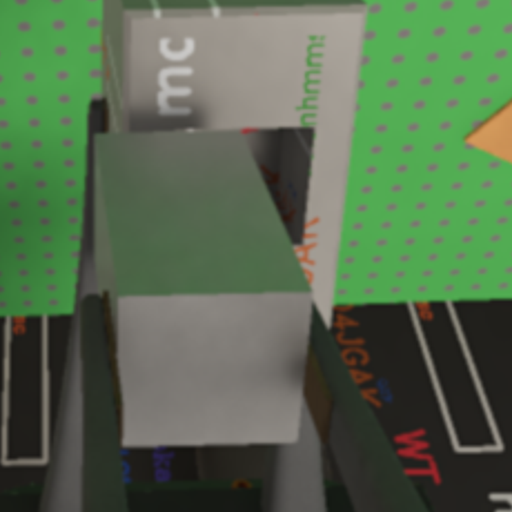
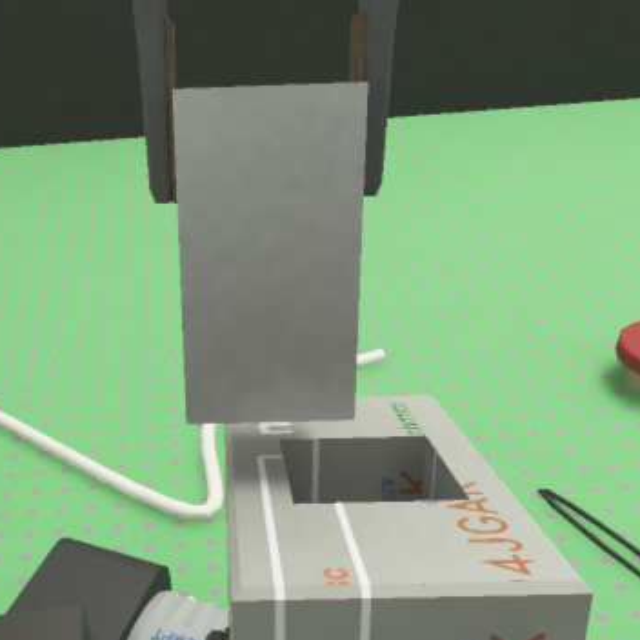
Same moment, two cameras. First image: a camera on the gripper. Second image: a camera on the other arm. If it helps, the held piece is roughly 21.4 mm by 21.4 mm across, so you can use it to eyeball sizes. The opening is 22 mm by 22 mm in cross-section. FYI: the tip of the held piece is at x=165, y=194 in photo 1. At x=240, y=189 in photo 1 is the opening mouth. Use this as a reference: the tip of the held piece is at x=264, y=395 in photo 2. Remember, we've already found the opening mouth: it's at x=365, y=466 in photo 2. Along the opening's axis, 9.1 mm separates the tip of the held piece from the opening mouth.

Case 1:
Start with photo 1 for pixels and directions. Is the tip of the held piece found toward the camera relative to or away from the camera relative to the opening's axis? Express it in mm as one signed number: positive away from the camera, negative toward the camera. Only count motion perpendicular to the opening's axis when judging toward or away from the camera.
-8.7
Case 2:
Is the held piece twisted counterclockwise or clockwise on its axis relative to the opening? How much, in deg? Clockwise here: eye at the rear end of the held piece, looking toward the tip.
0°
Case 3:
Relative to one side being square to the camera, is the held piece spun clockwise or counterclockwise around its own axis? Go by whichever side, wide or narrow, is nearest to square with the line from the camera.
Clockwise
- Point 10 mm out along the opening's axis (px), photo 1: x=254, y=222
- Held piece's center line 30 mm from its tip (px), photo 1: x=197, y=321
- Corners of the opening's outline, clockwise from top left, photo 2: x=279, y=439, x=426, y=435, x=470, y=500, x=293, y=504
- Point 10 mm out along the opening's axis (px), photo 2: x=368, y=397
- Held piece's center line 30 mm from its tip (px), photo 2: x=264, y=169
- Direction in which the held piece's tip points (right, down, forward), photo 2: [0.03, 0.93, 0.36]
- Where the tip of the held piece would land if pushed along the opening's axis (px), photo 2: x=265, y=456
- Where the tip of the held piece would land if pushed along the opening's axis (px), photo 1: x=157, y=165
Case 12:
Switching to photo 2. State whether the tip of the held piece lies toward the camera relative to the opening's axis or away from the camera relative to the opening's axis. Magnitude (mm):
Away, 3.0 mm
